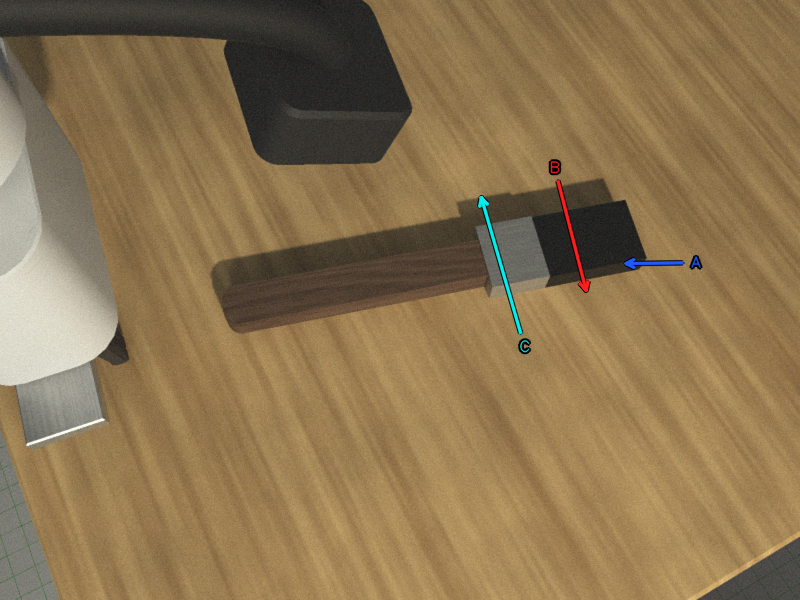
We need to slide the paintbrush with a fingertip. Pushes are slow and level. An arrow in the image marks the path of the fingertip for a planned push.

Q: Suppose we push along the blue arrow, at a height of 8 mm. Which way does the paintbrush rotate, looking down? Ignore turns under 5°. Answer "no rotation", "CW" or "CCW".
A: no rotation
